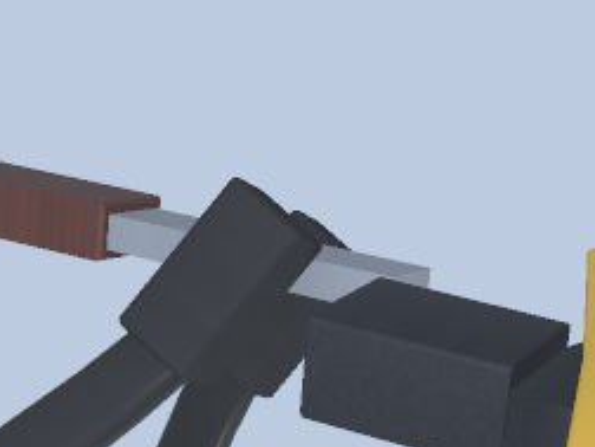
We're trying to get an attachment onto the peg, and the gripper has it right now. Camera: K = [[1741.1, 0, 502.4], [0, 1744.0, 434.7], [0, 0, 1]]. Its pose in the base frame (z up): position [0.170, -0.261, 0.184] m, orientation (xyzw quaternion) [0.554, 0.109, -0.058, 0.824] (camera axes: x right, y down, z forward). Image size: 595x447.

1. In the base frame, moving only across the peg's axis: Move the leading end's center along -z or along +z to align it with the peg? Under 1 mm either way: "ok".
+z

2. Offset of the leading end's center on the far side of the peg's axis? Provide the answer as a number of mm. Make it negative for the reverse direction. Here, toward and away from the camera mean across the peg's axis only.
-34

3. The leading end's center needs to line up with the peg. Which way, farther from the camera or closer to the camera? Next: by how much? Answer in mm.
34 mm farther

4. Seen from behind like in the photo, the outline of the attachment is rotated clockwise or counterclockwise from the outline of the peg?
counterclockwise

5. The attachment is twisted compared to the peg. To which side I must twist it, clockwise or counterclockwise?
Clockwise

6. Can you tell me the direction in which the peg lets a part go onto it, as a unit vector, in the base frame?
[-0.88, -0.45, 0.15]

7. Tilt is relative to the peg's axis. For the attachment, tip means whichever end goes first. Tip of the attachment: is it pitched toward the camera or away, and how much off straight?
Toward, 4.2°

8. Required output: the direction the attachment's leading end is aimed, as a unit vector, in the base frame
[-0.91, -0.40, 0.11]

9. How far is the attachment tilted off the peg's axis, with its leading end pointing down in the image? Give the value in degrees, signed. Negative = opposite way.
-1.1

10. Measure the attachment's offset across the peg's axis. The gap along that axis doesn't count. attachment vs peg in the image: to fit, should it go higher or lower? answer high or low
high

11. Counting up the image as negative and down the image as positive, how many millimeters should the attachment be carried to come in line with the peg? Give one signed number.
-8 mm

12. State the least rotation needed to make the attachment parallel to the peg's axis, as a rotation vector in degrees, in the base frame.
[-1, 2, 4]

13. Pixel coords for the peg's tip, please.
(409, 291)

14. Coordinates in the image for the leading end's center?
(340, 345)

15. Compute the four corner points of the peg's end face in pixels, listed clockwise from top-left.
(392, 277), (430, 268), (426, 304), (388, 315)

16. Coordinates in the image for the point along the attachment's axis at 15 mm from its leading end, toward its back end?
(461, 376)

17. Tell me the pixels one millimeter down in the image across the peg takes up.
7.6

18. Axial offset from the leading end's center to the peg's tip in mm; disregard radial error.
9 mm

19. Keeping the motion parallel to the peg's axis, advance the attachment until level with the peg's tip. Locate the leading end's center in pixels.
(268, 327)
